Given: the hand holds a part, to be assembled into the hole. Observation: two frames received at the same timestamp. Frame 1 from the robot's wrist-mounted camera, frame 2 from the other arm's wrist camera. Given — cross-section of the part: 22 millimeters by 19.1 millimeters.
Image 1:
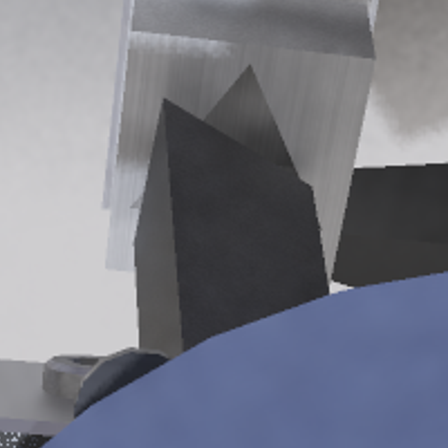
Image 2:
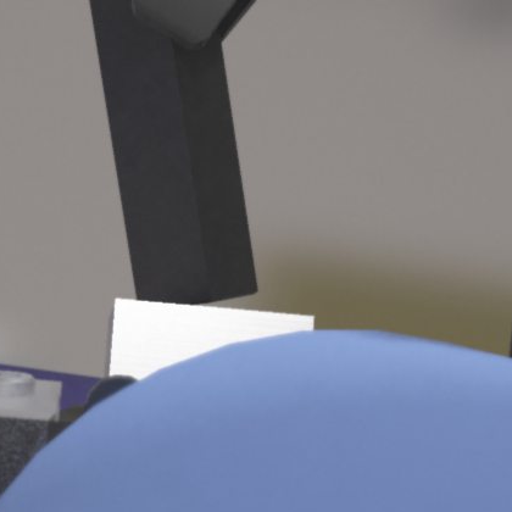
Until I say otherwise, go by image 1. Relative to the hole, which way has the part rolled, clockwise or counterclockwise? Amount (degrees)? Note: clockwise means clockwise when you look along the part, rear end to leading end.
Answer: 27 degrees counterclockwise
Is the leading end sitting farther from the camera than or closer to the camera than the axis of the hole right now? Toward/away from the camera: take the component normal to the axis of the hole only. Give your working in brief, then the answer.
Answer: Image 1: leading end at (202,174), hole at (233,169)
Image 2: leading end at (202,303), hole at (202,317)
Let g be the gap along the axis, d the offset away from image 1's camera, and s the offset to the right in image 1
s ≈ -3.5 mm
In image 1 it looks 0.6 mm out along the axis: 0.46 g + 0.89 d + 0.02 s = 0.6
In image 2 it looks 2.6 mm out along the axis: 0.99 g + 0.03 d + 0.12 s = 2.6
Solving: g = 3.1 mm, d = -0.8 mm
Final answer: closer
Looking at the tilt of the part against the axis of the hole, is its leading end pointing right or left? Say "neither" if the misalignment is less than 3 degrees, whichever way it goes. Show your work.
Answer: Leading end at (202,174)
20 mm back along its center line: (215,303)
If it were straight, that would be at (198,265)
The difference has a component of 17.6 px right
At about 9.62 px/mm, that's 17.6 / 9.62 = 1.8 mm
Its rear end leans asin(1.8 / 20) = 5° that way, so its leading end points left
Final answer: left
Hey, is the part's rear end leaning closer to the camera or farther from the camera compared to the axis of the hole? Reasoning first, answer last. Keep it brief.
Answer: If it were straight, the part would be seen about 27° from end-on
It's seen about 43° from end-on
Its rear end leans 43 - 27 = 16° farther from the camera, so its leading end points closer to the camera
Final answer: farther
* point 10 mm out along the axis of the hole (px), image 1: (233,211)
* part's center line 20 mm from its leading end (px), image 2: (185,187)
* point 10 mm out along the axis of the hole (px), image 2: (206,259)
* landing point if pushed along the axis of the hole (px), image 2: (201,320)
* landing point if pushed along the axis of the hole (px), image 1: (203,162)
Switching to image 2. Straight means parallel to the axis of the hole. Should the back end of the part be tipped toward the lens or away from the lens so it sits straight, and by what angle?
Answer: Away from the lens, 9°
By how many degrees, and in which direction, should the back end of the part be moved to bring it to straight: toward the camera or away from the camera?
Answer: 9°, away from the camera
